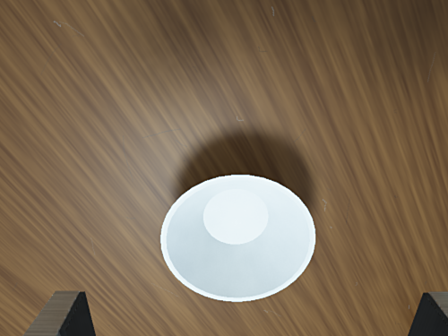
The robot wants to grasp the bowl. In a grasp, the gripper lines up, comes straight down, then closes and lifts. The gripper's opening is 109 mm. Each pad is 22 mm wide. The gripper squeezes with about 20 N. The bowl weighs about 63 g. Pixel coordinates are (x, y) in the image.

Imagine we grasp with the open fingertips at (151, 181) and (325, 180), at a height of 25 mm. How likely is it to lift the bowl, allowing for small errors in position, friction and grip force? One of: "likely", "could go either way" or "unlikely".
unlikely
